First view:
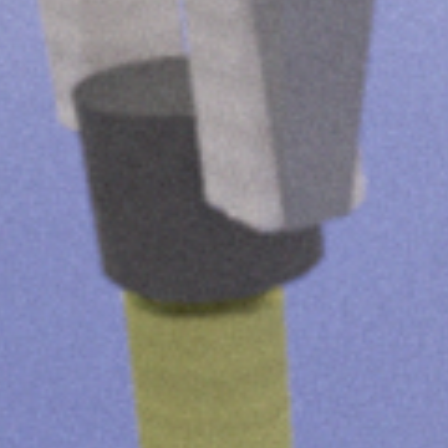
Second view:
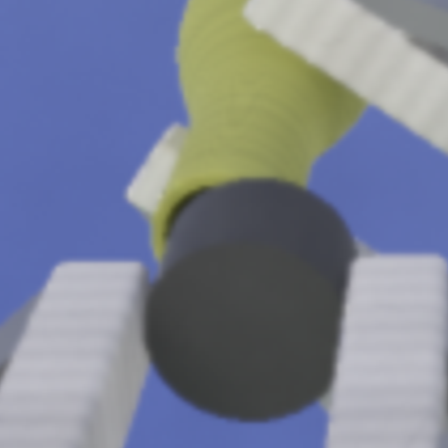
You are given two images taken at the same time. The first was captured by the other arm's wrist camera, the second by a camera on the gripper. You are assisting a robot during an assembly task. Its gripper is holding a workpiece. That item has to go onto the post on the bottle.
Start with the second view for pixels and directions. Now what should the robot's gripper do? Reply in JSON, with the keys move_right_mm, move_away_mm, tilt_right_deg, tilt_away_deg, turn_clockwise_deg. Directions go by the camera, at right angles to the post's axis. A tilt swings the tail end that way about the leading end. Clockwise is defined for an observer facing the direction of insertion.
{"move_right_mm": -3.5, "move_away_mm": 0.4, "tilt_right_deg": 0, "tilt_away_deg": -3, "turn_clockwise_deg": 0}
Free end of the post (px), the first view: (203, 288)
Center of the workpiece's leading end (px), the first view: (214, 261)
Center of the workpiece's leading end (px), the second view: (263, 262)
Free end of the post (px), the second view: (221, 238)
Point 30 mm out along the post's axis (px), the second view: (158, 434)
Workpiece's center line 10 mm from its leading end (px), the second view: (247, 327)
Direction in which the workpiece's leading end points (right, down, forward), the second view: [0.01, -0.47, 0.88]
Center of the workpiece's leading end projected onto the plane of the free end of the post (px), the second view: (267, 246)
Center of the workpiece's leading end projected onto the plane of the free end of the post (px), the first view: (217, 306)

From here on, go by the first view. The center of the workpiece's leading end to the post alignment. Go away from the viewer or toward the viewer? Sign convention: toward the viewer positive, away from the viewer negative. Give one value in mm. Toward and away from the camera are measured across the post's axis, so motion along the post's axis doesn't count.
-3.4
